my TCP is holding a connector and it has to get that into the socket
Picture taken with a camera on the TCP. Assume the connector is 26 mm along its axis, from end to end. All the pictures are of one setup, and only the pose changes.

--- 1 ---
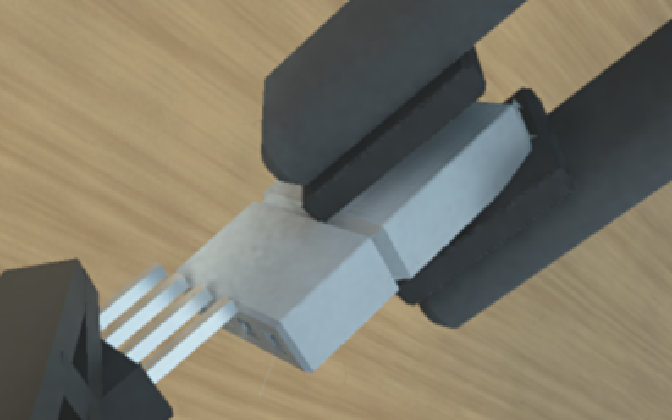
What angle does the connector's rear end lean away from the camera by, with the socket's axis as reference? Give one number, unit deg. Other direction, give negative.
-1
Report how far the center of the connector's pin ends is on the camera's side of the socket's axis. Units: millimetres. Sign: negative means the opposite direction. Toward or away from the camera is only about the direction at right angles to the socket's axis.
-1

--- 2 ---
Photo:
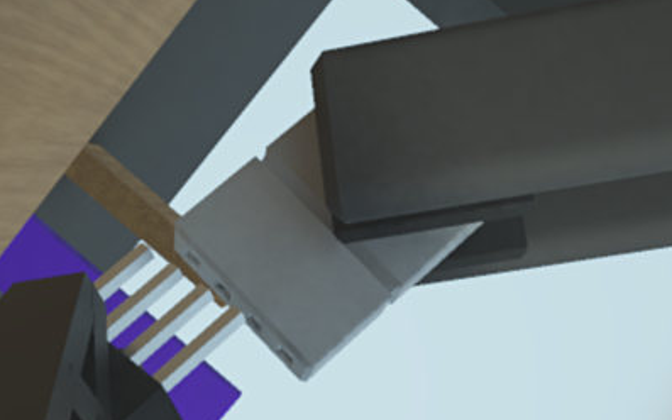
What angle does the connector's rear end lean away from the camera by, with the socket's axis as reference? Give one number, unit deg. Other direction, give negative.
-2
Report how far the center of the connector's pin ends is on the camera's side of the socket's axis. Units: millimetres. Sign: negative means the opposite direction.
5

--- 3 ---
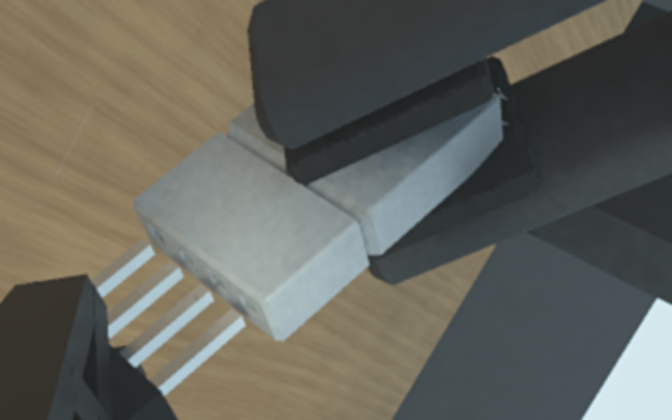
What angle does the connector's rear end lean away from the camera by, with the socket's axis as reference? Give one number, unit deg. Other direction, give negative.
0
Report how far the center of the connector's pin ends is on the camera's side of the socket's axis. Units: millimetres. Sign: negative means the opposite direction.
0

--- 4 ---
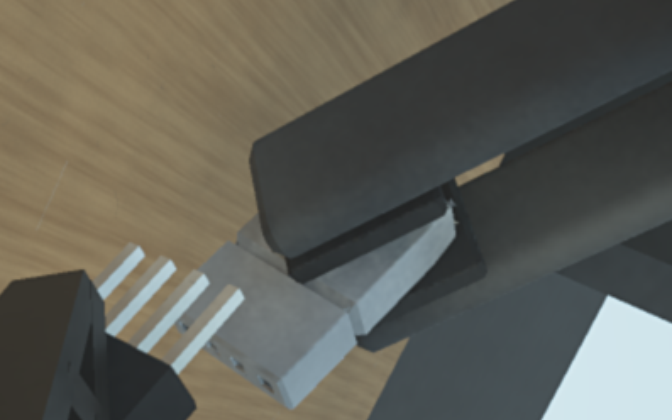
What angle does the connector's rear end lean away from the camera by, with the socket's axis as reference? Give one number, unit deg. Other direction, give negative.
-3
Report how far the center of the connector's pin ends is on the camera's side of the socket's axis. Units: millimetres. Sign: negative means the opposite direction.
18

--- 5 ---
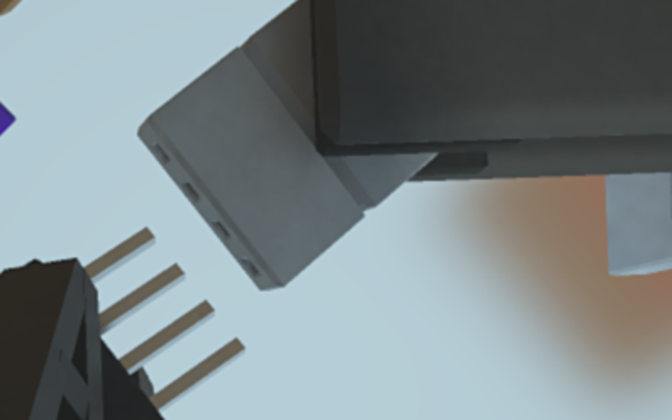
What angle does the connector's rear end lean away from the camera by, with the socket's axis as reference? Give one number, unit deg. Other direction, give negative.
-1
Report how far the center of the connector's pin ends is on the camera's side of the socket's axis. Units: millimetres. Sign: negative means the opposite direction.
2

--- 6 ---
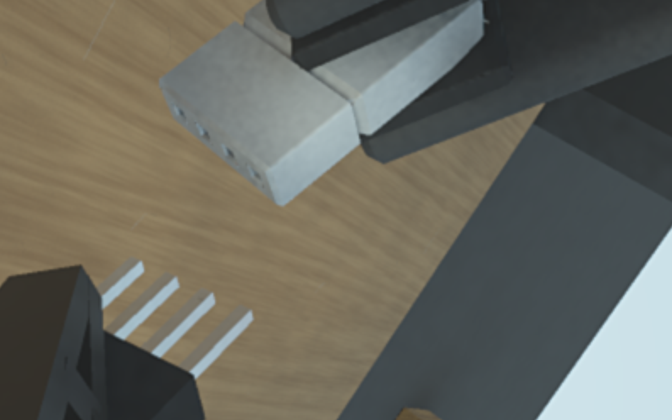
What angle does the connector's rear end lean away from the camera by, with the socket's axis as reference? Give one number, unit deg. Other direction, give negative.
-20
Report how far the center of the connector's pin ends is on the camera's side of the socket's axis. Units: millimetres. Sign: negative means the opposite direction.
9

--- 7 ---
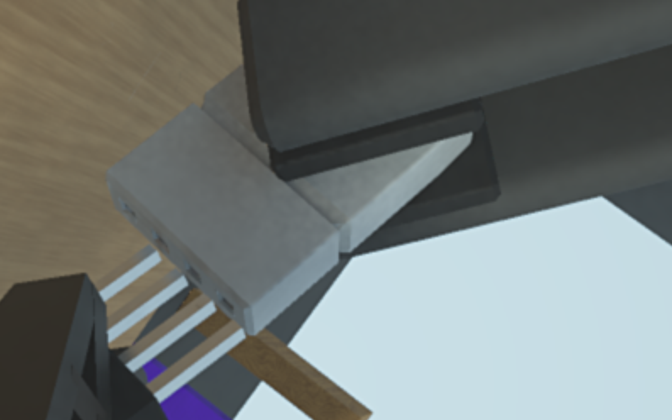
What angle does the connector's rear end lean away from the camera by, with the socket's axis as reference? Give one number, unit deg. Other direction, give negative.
1
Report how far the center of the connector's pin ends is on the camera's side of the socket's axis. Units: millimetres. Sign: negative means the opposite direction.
1

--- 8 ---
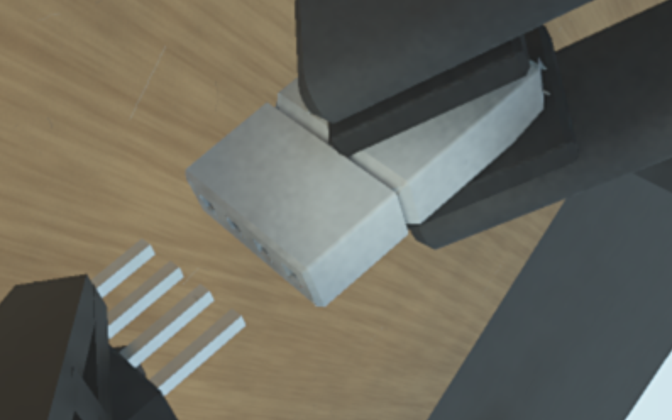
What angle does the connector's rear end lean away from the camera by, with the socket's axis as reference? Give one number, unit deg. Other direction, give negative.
-6
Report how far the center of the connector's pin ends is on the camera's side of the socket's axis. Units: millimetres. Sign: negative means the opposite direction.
3
